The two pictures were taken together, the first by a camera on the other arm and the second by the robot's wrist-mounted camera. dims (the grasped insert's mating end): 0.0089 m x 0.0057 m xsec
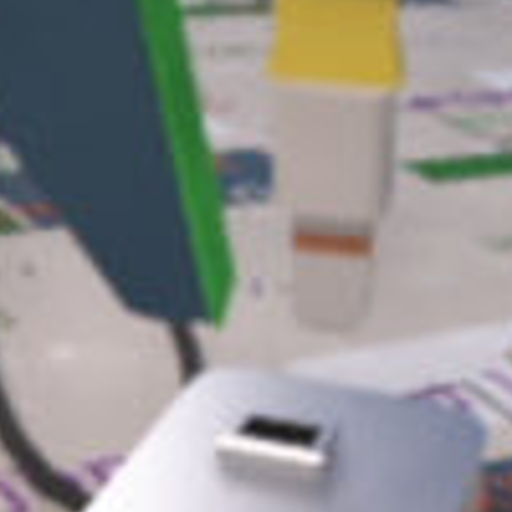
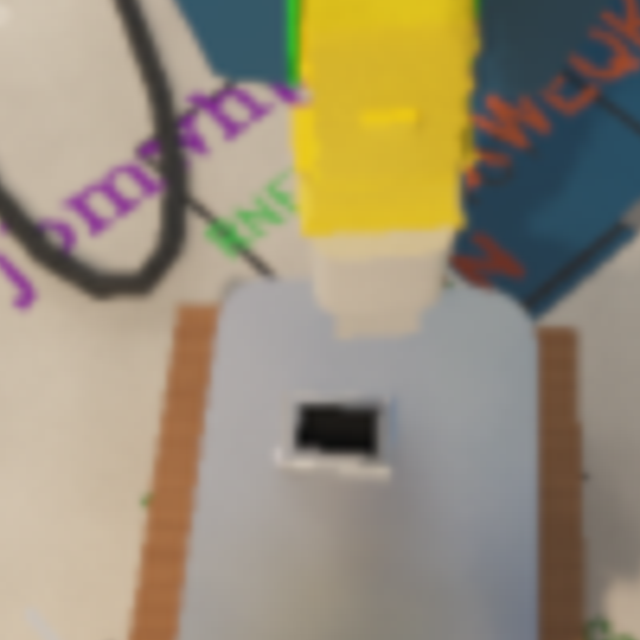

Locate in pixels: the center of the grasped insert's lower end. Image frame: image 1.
[332, 324]
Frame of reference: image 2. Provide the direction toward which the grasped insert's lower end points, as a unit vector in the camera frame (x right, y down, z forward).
[0.07, 0.35, 0.93]
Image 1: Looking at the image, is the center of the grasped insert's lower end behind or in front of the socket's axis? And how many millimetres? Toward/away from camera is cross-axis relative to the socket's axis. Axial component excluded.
7.2 mm behind
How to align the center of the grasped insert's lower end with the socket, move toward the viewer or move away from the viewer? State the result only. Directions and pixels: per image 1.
Toward
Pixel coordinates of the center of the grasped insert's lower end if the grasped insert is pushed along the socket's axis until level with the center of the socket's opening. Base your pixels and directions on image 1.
[325, 408]
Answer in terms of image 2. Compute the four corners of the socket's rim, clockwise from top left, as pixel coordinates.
[298, 401], [379, 407], [376, 456], [293, 450]
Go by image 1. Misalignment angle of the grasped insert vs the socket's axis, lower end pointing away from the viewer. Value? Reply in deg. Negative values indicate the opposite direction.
11
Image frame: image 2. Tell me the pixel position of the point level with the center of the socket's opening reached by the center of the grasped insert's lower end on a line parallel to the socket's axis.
[371, 368]
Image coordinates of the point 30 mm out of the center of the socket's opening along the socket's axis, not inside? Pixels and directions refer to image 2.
[340, 295]
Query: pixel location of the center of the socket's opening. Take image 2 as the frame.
[337, 428]
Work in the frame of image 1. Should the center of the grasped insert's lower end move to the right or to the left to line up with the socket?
Left
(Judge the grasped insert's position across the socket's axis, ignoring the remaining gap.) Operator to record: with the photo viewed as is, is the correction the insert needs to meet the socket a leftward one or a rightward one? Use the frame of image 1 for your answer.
Leftward
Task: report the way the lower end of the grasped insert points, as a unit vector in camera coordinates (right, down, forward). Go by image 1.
[-0.07, 0.74, 0.67]
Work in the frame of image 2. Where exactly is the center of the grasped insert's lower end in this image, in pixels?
[375, 320]
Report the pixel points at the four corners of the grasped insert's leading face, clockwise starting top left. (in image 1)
[310, 313], [358, 317], [354, 335], [305, 330]
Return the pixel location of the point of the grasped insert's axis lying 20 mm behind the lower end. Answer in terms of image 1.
[334, 176]
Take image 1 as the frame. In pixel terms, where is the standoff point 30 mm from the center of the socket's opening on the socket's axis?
[294, 191]
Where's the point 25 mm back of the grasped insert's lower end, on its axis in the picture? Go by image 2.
[378, 234]
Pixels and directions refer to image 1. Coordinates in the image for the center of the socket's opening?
[279, 431]
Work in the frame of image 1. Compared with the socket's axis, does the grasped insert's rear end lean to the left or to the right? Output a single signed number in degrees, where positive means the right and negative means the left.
-3
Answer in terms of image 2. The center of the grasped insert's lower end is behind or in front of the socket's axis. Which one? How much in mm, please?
8.2 mm behind
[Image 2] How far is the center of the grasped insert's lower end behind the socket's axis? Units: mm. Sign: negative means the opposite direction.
8.2
